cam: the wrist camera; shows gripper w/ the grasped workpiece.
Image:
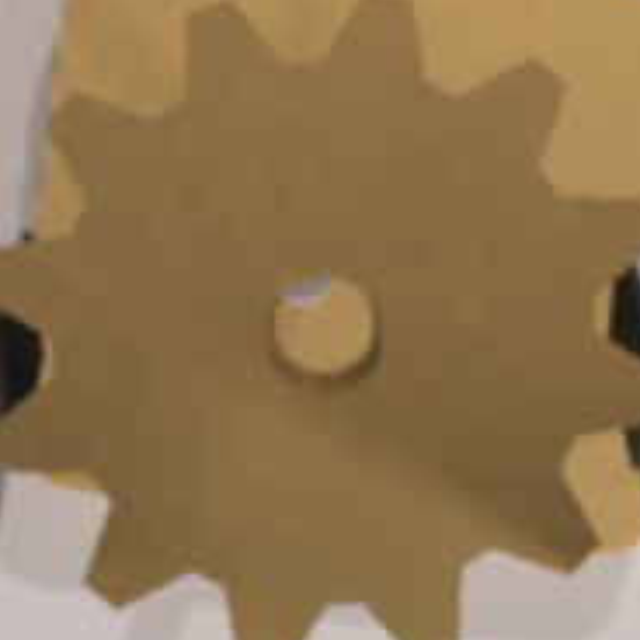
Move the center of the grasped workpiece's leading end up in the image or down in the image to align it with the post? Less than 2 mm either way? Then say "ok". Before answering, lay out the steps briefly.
Leading end at [324, 322], post at [300, 270]
Gap along the axis ≈ 26.0 mm
Pushed straight on, it lands at [313, 314]
Its miss has a component of 44.7 px down in the image
Scale that way ≈ 10.75 px/mm
Offset = 44.7 / 10.75 = 4.2 mm
So: up

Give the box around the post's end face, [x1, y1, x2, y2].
[271, 240, 330, 299]

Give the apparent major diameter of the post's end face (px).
59

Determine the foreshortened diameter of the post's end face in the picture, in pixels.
58

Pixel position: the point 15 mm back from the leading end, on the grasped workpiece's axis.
[324, 330]

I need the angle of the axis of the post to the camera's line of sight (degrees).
1

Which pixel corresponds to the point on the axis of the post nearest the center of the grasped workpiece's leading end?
[308, 269]
